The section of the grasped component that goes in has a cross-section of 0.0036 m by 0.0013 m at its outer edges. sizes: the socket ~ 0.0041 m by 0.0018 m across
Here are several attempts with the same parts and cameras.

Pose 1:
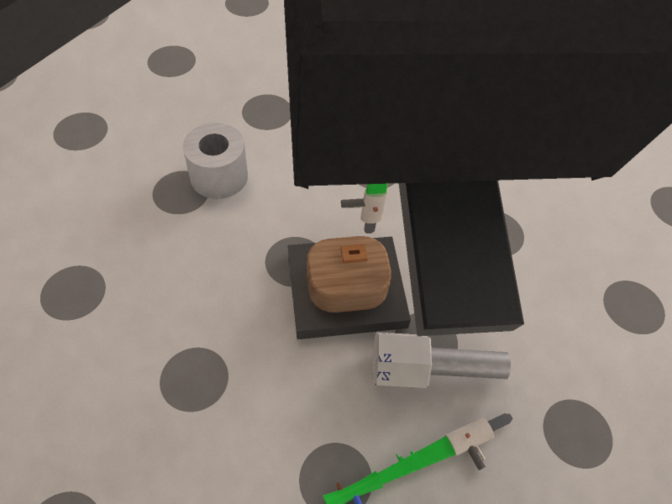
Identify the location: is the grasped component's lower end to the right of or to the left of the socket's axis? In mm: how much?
Right, 4.1 mm

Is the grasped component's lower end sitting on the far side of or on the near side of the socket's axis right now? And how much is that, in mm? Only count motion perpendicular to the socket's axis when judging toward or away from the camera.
Far side, 0.9 mm

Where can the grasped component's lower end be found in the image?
(368, 232)

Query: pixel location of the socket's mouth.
(354, 252)

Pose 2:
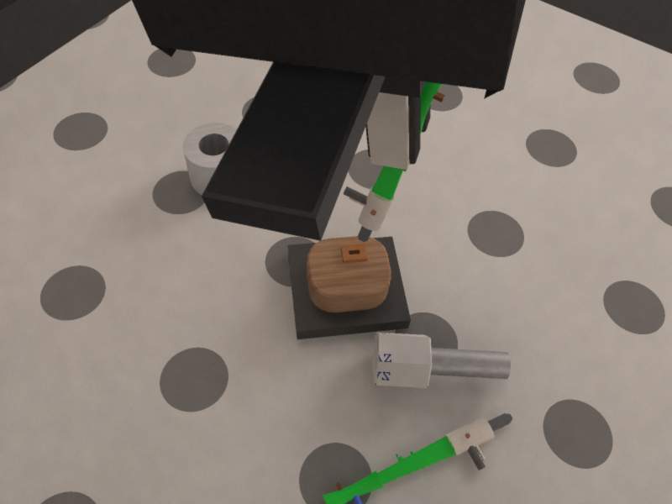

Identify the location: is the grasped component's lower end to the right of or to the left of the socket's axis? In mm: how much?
Right, 2.0 mm

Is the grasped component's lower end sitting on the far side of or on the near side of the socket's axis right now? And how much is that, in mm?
Near side, 9.4 mm

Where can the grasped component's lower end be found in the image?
(361, 240)

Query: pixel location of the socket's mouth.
(354, 252)

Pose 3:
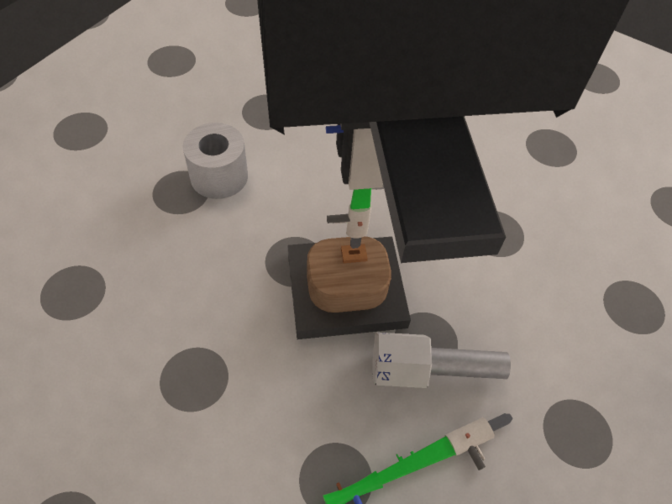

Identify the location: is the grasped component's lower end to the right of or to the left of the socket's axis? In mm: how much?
0.0 mm

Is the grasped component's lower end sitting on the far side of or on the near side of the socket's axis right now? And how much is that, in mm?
0.0 mm

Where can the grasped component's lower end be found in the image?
(354, 247)

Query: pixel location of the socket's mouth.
(354, 252)

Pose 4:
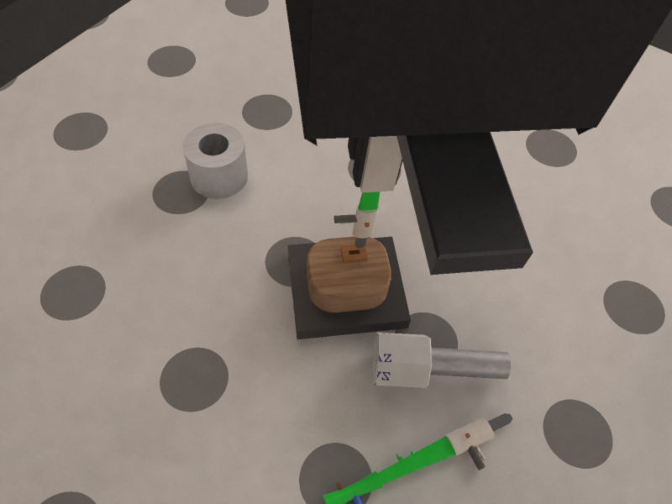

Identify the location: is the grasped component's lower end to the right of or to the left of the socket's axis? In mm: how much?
Right, 1.6 mm

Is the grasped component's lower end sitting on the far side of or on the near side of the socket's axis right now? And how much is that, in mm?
Far side, 2.0 mm

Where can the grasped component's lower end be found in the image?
(359, 247)

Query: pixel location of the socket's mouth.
(354, 252)

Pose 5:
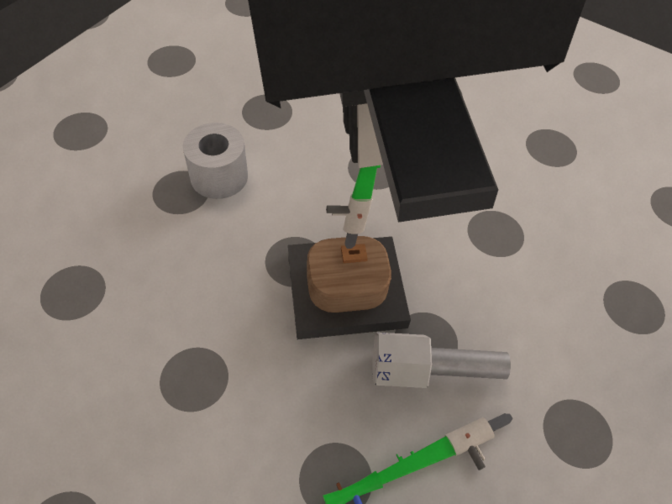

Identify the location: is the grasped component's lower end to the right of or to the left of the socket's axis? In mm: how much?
Left, 2.1 mm

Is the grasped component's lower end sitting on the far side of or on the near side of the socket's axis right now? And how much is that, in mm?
Near side, 1.9 mm

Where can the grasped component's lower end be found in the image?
(349, 247)

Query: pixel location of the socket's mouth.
(354, 252)

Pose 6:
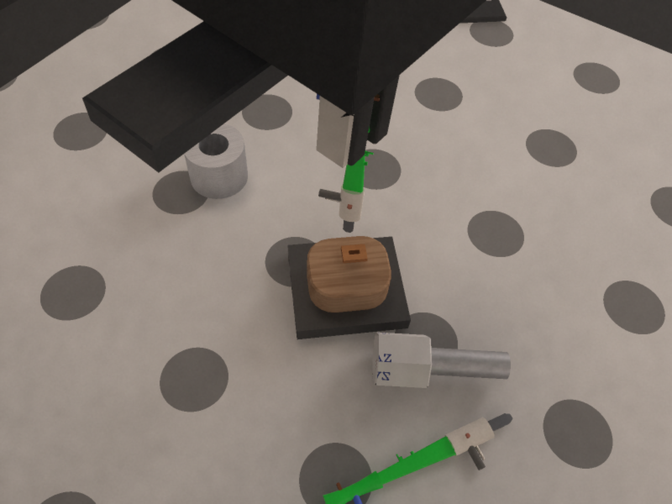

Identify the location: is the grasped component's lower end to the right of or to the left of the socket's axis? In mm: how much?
Left, 3.1 mm

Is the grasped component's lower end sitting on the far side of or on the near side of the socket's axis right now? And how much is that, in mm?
Far side, 0.6 mm

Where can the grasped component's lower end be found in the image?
(347, 231)

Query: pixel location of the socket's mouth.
(354, 252)

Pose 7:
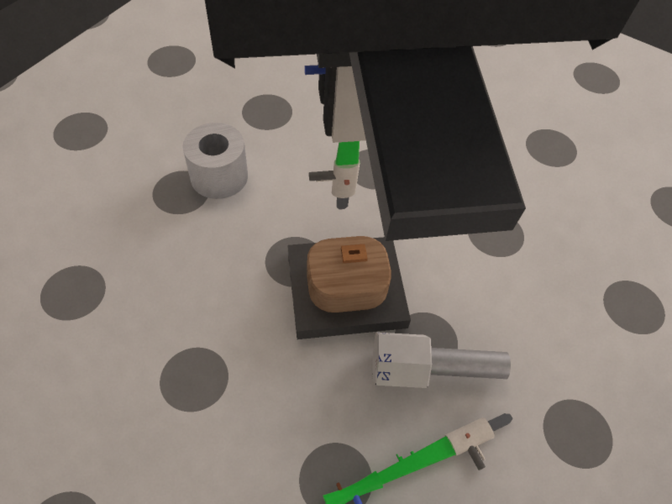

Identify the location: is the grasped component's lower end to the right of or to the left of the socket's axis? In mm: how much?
Left, 5.8 mm

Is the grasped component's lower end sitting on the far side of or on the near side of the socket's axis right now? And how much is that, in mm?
Near side, 3.5 mm

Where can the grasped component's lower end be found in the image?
(341, 208)

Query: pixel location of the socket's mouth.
(354, 252)
